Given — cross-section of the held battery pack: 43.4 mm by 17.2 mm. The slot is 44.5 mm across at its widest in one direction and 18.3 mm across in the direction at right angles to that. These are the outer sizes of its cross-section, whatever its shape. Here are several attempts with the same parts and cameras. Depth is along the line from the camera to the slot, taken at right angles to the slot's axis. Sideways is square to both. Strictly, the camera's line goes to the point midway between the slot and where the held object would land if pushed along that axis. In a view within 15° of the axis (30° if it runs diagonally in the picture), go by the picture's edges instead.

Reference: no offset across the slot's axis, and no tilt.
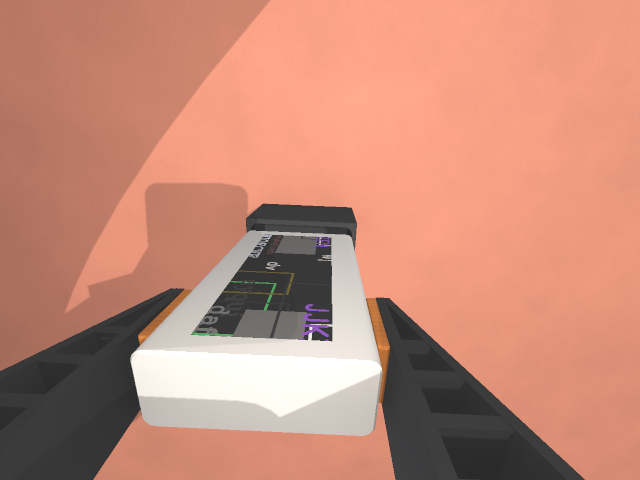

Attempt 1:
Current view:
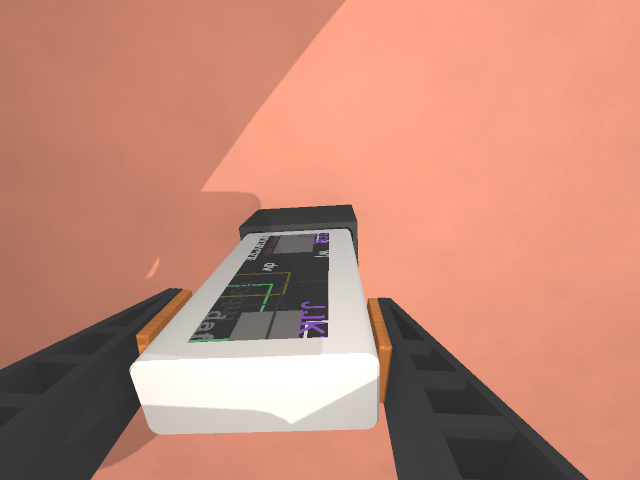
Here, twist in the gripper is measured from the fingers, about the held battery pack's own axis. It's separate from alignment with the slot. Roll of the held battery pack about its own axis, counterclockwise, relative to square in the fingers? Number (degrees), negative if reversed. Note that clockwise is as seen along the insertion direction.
6

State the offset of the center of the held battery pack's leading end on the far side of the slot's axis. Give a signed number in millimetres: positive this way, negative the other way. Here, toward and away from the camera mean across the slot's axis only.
0.1
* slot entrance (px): (299, 250)

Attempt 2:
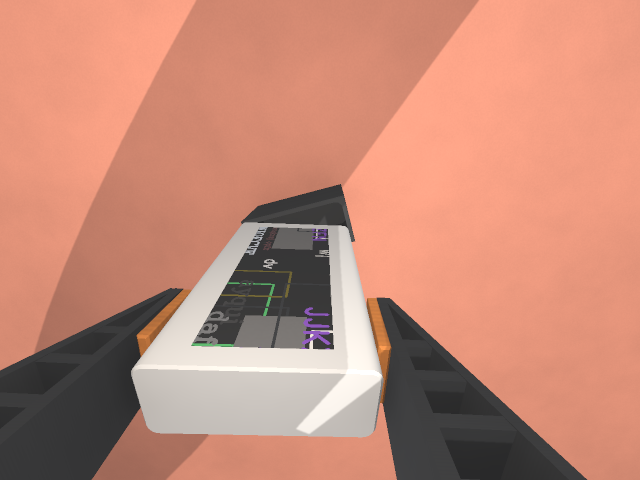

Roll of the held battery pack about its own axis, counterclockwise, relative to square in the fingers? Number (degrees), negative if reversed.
0

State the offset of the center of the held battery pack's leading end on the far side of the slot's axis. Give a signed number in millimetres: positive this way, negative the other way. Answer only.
0.3
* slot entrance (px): (298, 232)

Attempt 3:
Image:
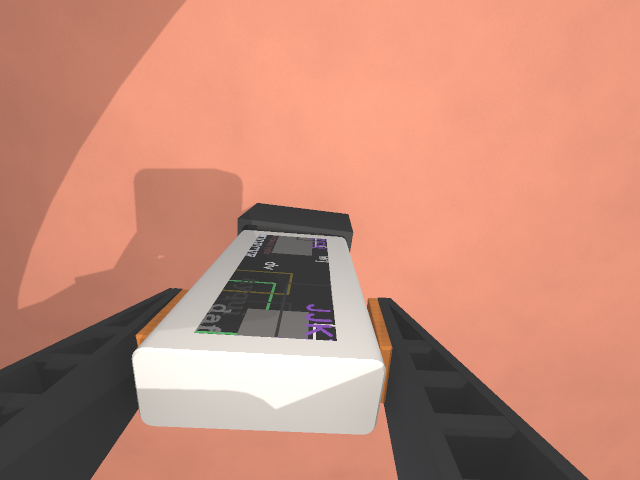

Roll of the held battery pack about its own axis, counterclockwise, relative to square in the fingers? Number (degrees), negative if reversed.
-3

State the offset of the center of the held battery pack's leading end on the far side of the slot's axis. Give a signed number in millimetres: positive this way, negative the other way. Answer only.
-0.1
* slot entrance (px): (293, 250)

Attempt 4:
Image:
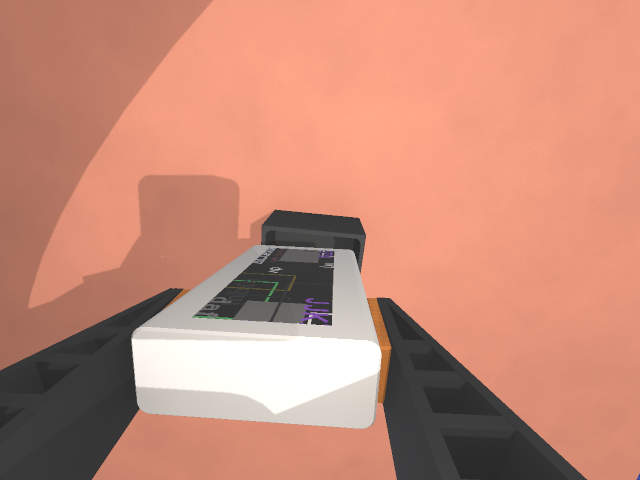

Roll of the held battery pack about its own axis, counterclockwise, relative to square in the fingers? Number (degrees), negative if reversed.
0

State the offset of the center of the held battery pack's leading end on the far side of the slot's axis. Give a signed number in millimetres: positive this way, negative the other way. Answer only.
1.1
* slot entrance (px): (312, 253)

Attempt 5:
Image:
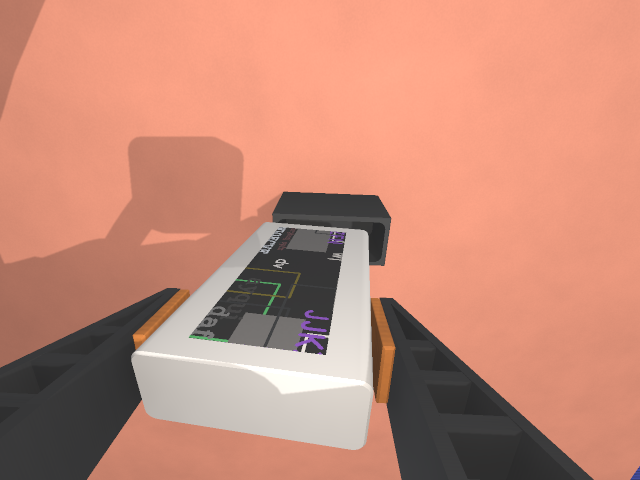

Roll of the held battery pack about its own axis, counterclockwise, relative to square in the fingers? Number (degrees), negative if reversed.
0

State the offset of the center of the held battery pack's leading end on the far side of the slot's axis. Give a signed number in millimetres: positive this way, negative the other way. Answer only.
0.8
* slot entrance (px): (330, 241)

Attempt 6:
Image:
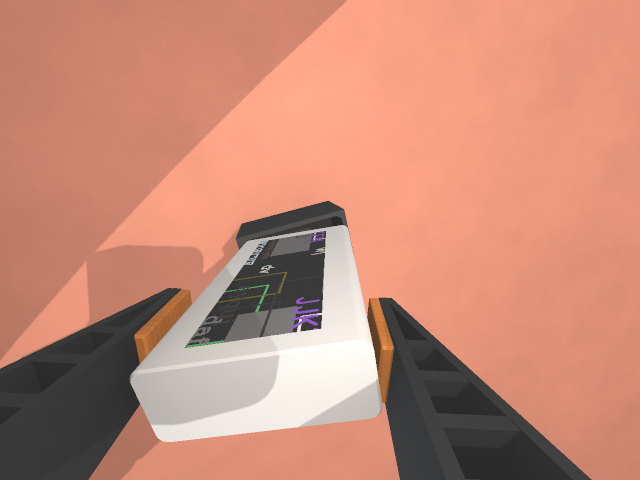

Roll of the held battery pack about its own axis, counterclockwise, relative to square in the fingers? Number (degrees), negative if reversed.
12

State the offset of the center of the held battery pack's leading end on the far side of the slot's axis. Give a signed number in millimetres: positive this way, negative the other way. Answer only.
-0.2
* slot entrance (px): (297, 247)

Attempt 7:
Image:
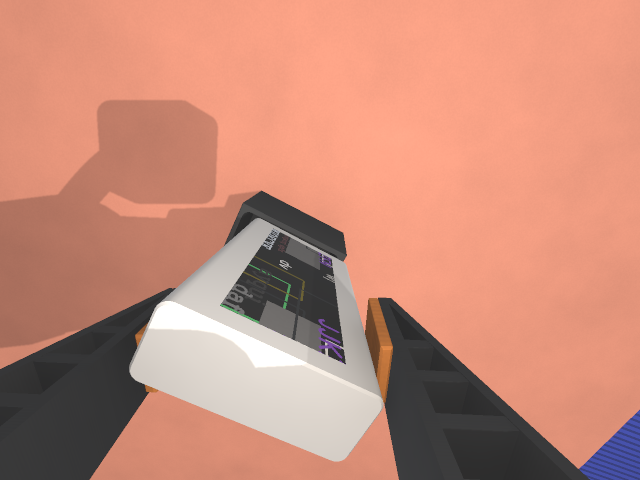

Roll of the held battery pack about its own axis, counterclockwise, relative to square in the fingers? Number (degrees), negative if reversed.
-27
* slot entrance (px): (284, 252)
